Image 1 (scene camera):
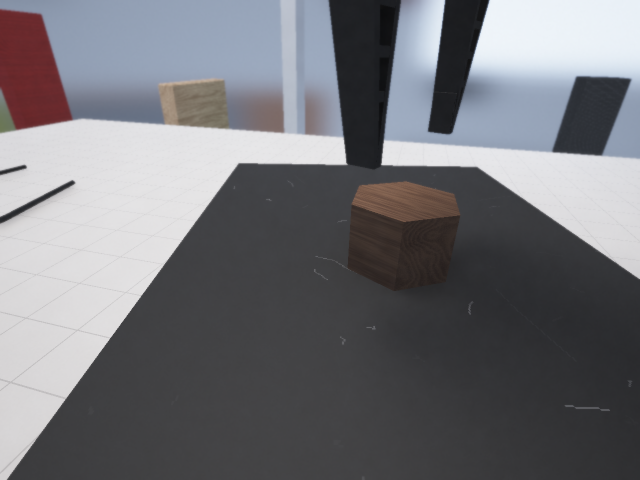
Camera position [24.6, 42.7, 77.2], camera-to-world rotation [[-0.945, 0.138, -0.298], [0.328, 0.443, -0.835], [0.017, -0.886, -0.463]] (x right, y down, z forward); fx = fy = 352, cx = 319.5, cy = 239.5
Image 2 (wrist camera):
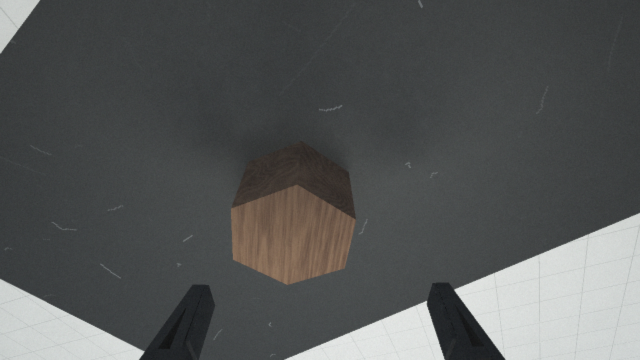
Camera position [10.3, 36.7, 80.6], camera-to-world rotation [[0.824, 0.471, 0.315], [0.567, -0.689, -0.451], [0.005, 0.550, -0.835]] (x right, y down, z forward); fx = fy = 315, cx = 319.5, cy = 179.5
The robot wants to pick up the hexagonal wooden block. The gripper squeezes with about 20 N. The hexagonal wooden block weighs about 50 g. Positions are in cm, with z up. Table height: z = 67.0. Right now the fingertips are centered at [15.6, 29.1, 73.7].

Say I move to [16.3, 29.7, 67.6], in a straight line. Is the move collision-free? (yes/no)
no
